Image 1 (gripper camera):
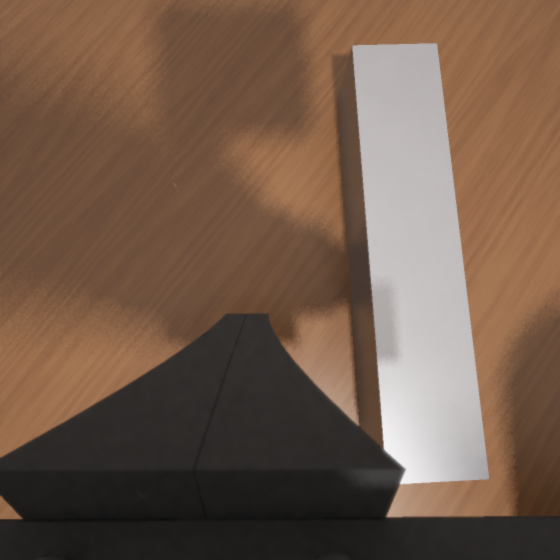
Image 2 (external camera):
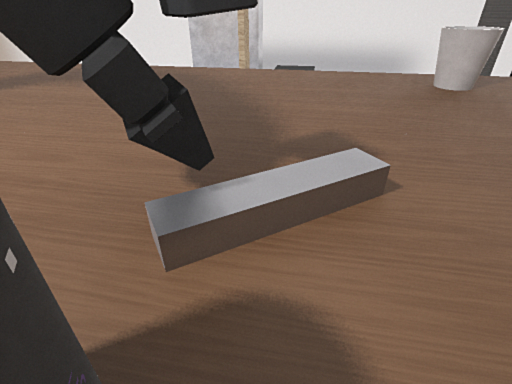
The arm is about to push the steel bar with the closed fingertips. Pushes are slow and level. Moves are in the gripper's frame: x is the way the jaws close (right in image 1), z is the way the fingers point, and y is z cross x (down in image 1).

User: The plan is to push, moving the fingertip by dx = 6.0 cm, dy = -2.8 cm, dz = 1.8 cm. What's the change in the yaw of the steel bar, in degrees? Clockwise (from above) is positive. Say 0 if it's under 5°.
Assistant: 0

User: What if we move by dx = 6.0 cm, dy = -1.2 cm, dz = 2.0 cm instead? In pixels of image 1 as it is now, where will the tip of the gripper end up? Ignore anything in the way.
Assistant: [399, 274]
